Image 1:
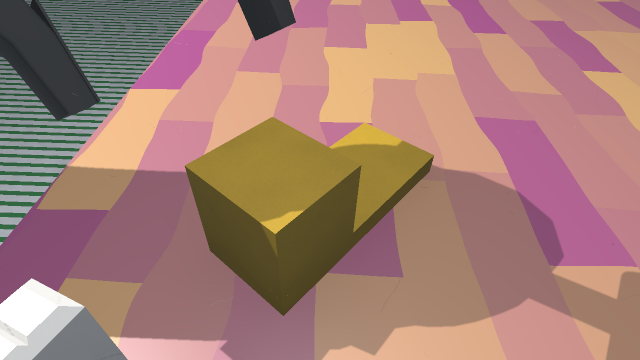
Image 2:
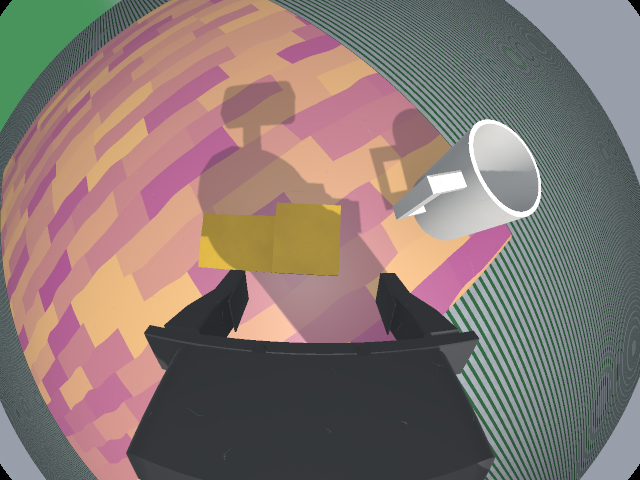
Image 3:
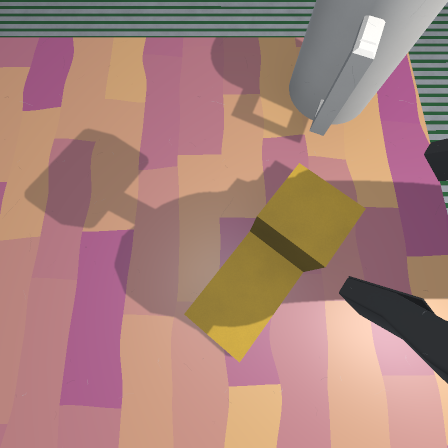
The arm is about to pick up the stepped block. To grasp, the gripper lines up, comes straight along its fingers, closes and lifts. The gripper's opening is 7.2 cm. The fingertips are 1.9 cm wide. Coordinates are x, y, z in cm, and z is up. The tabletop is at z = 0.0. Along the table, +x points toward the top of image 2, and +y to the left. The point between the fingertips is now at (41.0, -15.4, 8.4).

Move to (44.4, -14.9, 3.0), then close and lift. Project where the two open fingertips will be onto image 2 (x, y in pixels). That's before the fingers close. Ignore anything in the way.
(259, 239) and (351, 241)

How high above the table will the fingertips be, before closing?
3.0 cm

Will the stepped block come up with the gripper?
Yes

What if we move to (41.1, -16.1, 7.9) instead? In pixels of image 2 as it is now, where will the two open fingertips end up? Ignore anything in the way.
(260, 284) and (385, 286)

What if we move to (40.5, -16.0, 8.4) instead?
(256, 295) and (386, 296)

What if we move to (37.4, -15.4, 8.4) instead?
(248, 348) and (376, 350)

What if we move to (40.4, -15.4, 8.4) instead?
(245, 295) and (376, 298)

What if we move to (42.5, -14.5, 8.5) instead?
(231, 257) and (360, 260)

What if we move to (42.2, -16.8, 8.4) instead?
(271, 264) and (400, 266)

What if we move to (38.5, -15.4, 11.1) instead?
(232, 341) and (392, 344)
